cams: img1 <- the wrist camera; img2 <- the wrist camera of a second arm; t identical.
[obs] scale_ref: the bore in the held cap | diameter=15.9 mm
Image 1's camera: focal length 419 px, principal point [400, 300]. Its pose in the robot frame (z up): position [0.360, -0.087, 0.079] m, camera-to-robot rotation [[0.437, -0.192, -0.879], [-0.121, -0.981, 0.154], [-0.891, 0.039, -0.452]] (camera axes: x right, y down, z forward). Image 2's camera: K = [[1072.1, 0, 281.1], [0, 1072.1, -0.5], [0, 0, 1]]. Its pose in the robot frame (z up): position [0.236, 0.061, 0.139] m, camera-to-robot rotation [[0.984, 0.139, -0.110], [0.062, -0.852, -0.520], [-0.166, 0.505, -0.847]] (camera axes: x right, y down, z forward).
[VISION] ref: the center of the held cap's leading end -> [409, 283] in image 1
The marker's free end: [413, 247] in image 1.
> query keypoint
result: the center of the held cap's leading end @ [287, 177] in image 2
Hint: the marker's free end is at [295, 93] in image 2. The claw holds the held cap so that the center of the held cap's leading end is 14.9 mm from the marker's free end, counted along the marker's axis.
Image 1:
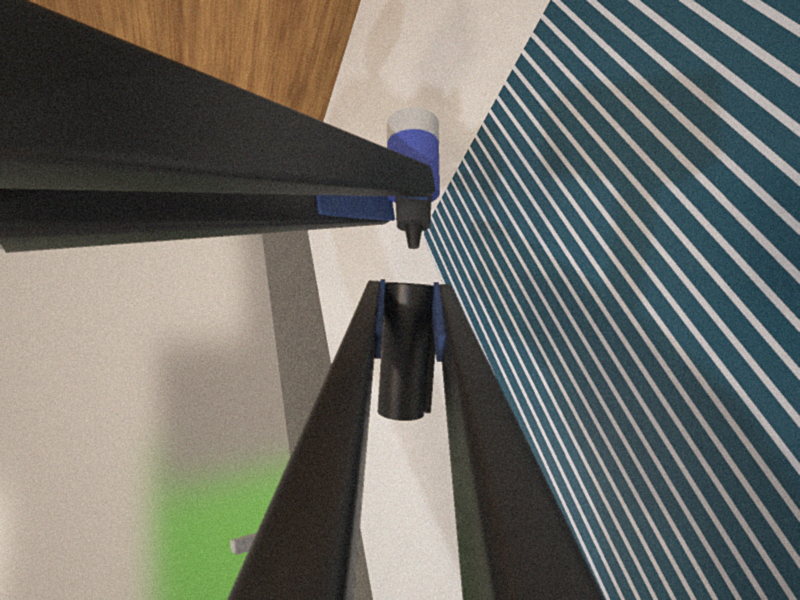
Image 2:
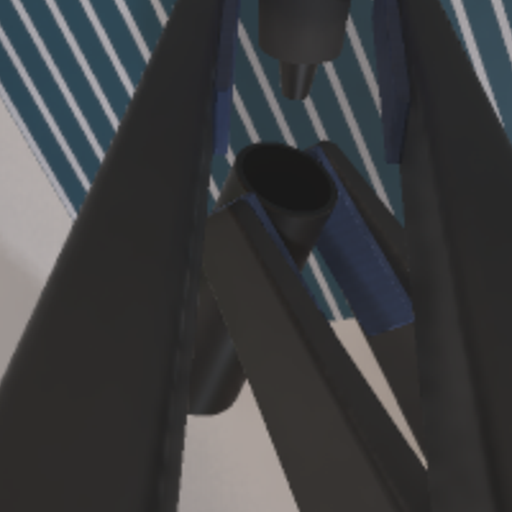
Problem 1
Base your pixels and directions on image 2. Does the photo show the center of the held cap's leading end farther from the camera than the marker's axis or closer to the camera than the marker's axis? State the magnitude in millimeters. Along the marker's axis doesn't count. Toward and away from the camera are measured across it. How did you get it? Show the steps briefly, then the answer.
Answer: Image 2: leading end at [287, 177], marker at [295, 93]
Image 1: leading end at [409, 283], marker at [413, 247]
Let g be the gap along the axis, d the offset away from image 2's camera, and s the offset to the right in image 2
s ≈ 0.1 mm
In image 2 it looks 14.0 mm out along the axis: 0.88 g - 0.48 d = 14.0
In image 1 it looks -1.6 mm across the axis (right is positive): 0.83 d + 0.55 s = -1.6
Solving: g = 14.8 mm, d = -2.0 mm
So: Closer, 2.0 mm
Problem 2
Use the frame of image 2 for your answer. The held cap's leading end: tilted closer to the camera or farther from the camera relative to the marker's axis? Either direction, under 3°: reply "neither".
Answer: Closer
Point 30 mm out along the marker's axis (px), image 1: [414, 322]
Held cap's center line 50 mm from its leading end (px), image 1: [400, 411]
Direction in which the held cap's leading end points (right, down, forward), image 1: [0.07, -1.00, -0.07]
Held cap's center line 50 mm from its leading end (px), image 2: [195, 372]
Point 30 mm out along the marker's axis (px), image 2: [279, 244]
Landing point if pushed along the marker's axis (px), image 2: [295, 99]
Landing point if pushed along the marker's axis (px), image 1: [409, 246]
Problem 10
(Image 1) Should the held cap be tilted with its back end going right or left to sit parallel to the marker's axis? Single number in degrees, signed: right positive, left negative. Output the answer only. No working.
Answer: 4
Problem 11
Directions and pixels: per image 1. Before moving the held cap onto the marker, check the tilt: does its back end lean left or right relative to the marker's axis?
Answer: Left
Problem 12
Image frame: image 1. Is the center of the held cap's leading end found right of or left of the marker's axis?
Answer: Left
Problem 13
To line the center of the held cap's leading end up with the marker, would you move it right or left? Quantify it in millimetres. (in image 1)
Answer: Right, 1.6 mm
